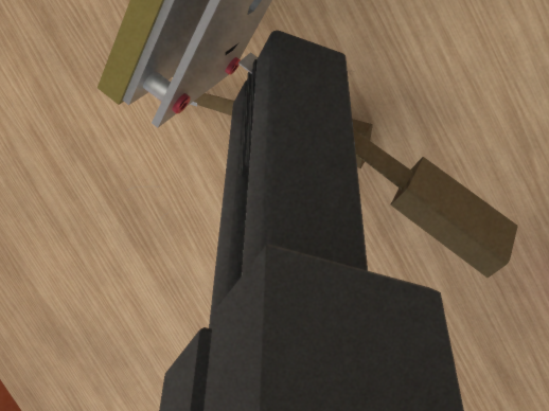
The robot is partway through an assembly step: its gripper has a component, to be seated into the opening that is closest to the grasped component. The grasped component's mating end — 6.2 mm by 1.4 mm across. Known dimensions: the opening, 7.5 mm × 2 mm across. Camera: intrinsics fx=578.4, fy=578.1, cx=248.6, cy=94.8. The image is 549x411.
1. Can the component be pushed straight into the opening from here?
No. Roll the component 6° clockwise, as seen from its tail end. Then push it straight in.

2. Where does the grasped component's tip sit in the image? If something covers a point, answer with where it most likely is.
[243, 59]

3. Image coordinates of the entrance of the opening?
[230, 50]

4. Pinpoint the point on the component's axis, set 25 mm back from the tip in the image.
[324, 119]

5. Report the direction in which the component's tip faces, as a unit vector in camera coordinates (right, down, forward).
[-0.79, -0.59, 0.16]

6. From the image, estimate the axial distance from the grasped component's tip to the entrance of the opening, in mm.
4.0

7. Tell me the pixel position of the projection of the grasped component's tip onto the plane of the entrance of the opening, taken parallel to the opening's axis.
[230, 49]

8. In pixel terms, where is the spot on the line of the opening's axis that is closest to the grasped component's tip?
[243, 59]
